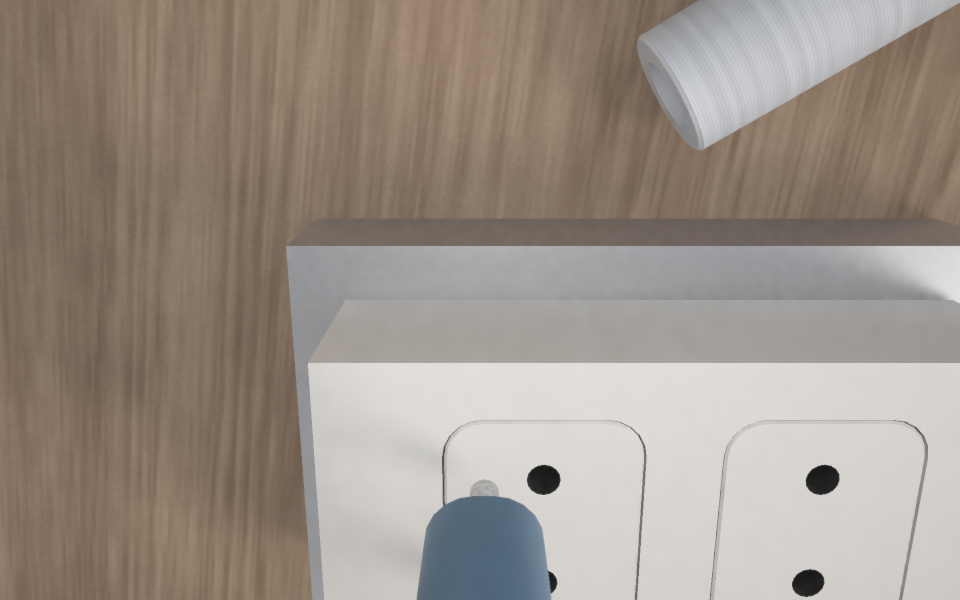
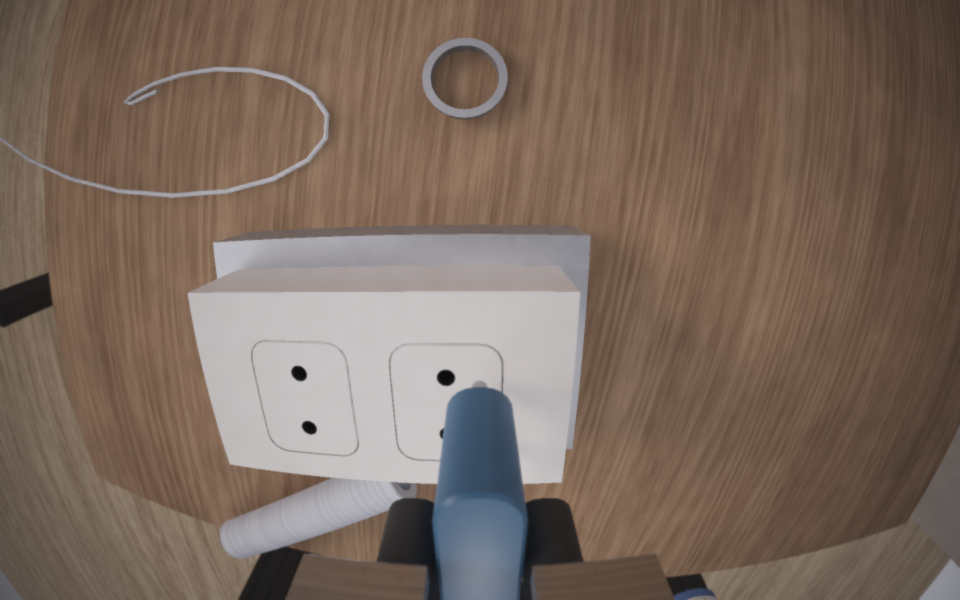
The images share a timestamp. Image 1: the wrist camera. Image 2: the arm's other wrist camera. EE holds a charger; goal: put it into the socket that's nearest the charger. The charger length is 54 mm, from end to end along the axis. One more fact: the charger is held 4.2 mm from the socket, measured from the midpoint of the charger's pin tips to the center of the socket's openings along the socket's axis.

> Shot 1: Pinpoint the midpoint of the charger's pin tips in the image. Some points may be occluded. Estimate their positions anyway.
(484, 545)
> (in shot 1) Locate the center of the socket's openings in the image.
(542, 532)
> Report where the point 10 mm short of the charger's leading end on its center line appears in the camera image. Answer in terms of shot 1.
(484, 586)
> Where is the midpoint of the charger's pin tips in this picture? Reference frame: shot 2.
(479, 416)
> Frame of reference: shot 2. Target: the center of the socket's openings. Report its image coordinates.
(447, 407)
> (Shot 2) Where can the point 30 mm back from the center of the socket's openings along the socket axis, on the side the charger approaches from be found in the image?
(438, 472)
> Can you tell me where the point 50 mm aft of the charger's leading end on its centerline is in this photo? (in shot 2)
(480, 556)
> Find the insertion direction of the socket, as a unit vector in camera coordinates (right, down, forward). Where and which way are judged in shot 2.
[0.00, -0.28, 0.96]
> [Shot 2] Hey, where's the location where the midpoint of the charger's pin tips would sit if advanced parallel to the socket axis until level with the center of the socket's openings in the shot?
(479, 408)
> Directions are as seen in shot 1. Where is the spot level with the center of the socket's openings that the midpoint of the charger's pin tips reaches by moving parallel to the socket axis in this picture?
(484, 529)
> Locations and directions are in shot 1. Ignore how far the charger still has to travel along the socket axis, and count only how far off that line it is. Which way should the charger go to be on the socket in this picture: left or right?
right
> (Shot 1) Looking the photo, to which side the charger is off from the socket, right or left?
Left
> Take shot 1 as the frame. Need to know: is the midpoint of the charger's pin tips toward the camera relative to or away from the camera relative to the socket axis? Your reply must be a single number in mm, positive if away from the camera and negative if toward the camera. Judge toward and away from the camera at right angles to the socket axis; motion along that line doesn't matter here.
-1.1
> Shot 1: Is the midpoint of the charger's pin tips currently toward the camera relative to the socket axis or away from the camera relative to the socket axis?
toward
